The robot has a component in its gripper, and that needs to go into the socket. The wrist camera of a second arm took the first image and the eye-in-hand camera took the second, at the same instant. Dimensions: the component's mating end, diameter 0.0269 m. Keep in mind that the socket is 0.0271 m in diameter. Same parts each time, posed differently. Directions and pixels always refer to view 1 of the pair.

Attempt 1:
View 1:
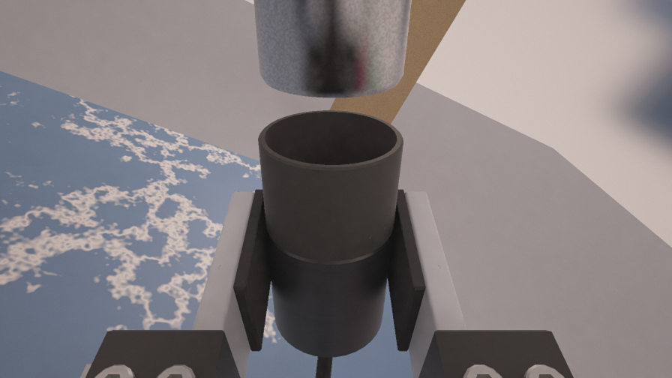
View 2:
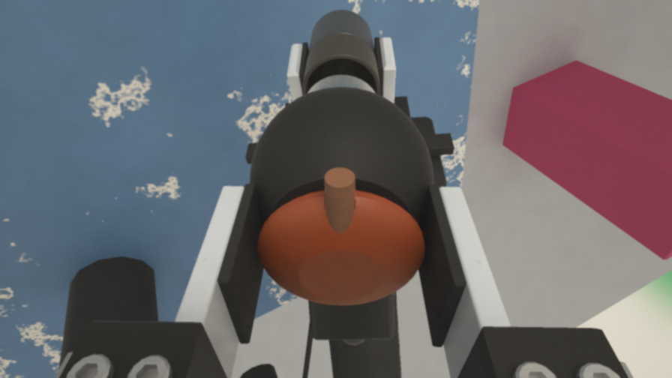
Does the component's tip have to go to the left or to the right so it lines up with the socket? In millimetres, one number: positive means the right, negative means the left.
0.0
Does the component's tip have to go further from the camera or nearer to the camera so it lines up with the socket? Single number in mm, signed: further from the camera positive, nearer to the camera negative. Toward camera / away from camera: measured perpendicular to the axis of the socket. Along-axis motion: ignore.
0.0
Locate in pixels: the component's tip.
(331, 76)
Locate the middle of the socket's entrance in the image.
(330, 134)
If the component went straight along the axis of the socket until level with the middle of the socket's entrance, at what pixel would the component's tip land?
(330, 134)

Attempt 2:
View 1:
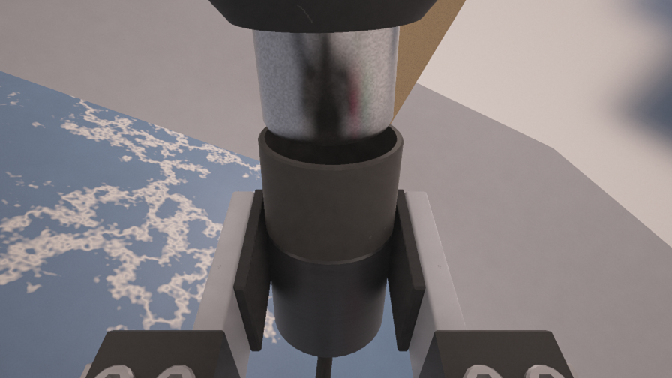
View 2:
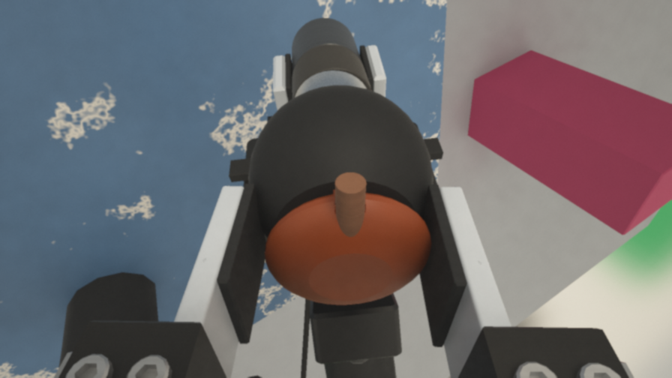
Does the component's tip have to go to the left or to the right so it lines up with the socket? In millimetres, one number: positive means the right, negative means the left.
0.6
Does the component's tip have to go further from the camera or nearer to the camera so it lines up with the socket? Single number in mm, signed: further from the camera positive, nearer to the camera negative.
-2.7
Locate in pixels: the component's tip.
(328, 118)
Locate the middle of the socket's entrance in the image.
(330, 134)
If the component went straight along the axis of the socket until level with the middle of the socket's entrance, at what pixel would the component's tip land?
(327, 129)

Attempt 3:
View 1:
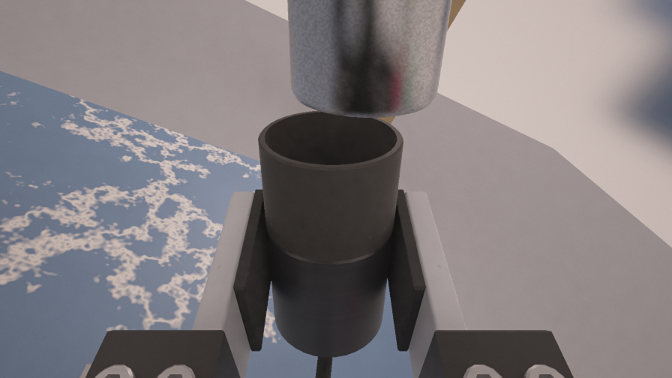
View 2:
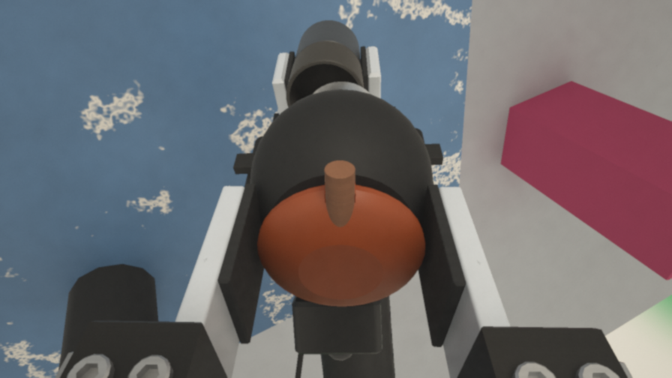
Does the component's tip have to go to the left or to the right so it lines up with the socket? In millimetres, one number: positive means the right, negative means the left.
-6.1
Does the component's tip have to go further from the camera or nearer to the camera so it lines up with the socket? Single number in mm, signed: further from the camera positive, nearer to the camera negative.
2.1
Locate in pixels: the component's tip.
(362, 93)
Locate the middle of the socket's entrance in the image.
(330, 134)
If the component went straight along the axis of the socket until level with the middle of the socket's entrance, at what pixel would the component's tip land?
(360, 139)
